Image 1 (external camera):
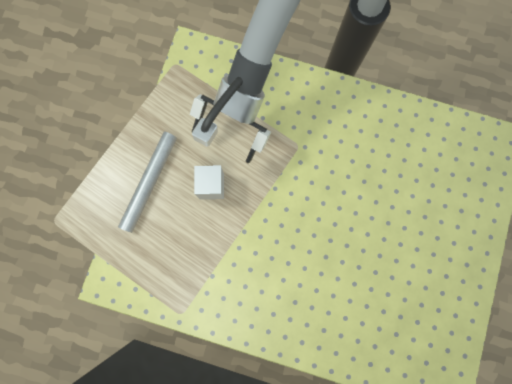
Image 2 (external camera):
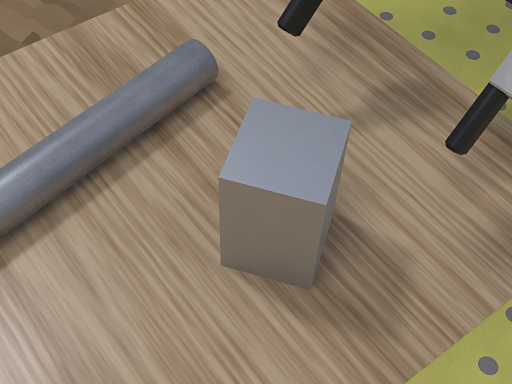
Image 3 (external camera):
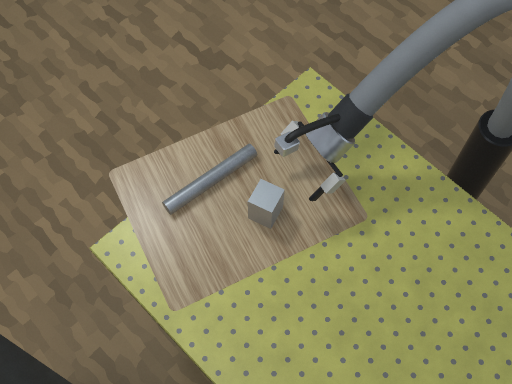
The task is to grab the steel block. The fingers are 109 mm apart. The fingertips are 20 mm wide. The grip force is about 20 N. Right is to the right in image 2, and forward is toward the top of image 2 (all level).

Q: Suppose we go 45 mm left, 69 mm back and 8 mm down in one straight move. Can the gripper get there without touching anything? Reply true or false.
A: true
